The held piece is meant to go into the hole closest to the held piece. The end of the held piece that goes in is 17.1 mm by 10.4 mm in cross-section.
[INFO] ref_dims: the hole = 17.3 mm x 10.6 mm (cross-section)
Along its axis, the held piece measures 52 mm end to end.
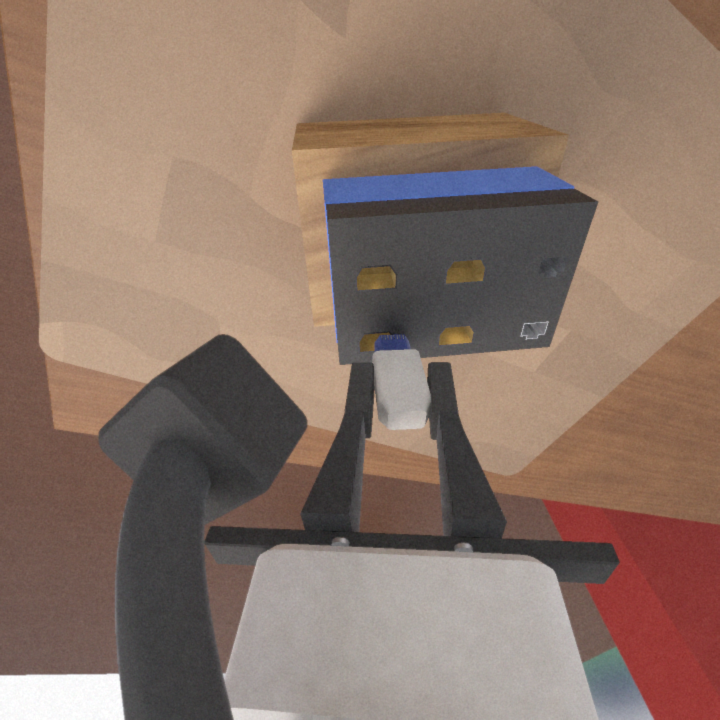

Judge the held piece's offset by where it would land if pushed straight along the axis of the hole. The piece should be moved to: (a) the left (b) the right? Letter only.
a
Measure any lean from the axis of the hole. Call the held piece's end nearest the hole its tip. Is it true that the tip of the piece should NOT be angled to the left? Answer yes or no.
no
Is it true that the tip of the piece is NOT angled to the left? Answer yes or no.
yes
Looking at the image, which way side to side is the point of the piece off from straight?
Right
